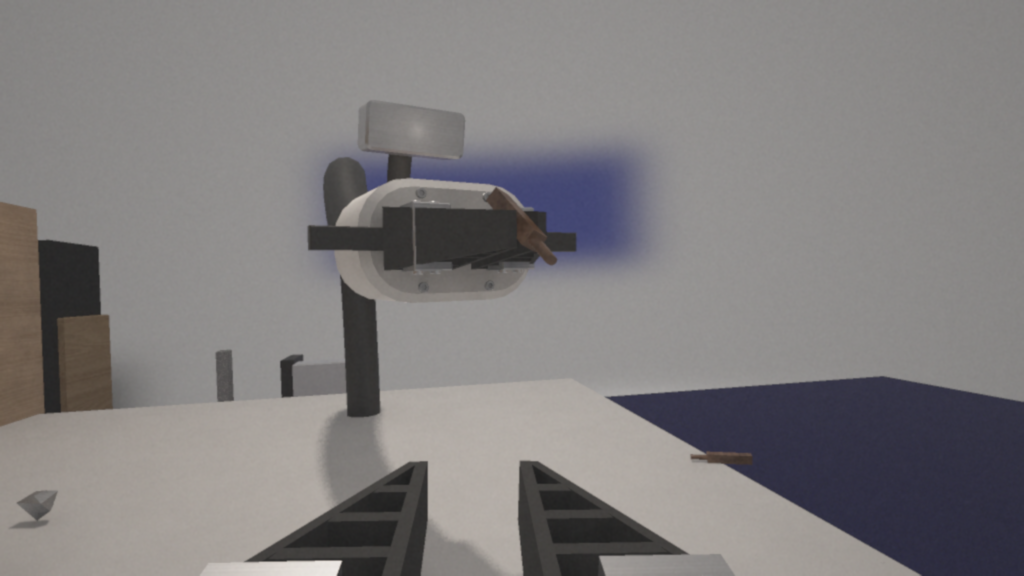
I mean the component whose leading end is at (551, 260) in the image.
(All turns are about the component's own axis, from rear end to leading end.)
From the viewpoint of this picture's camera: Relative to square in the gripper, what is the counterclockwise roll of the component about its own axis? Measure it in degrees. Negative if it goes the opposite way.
-25
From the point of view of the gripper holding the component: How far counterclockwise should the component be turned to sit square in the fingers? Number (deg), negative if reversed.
-25
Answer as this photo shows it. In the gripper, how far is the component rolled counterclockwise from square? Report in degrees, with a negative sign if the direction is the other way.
-25
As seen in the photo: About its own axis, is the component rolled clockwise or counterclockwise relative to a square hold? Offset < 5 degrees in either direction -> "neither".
Clockwise
